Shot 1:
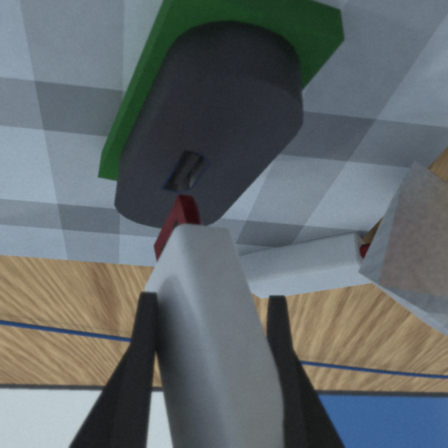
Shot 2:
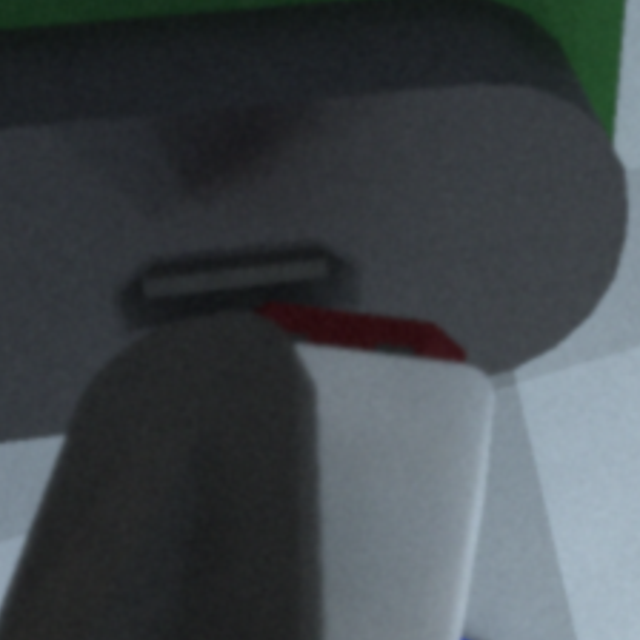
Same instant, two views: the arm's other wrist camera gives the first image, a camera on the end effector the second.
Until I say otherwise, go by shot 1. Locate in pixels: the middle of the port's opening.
(186, 173)

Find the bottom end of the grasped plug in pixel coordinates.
(176, 221)

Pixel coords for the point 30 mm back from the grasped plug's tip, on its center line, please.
(213, 369)

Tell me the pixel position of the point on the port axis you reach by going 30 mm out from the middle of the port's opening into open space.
(176, 338)

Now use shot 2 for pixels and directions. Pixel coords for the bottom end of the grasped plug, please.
(350, 341)

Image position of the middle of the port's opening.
(238, 285)

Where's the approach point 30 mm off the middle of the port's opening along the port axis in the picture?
(331, 632)

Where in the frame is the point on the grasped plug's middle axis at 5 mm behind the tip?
(337, 385)

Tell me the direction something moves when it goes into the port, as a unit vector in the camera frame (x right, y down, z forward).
[-0.27, -0.68, 0.68]

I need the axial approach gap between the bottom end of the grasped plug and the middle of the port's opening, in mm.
7 mm

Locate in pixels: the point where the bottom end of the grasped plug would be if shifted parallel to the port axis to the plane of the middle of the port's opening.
(327, 271)

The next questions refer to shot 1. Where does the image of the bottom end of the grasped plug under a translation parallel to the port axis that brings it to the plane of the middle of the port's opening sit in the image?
(178, 187)

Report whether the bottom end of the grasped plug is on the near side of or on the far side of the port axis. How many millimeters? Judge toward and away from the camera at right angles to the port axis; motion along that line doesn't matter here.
far side, 5 mm

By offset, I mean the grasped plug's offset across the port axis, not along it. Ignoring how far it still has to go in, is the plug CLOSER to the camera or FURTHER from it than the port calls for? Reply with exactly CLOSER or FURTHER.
FURTHER

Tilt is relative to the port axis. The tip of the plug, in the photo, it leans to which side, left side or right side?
left

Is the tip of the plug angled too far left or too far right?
Too far left

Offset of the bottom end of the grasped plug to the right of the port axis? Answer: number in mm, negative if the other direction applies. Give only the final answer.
-1

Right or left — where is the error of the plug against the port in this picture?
Left

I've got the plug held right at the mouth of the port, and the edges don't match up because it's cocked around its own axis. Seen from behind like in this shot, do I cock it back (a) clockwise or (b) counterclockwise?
b

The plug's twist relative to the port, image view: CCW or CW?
CW

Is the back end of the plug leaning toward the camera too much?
Yes
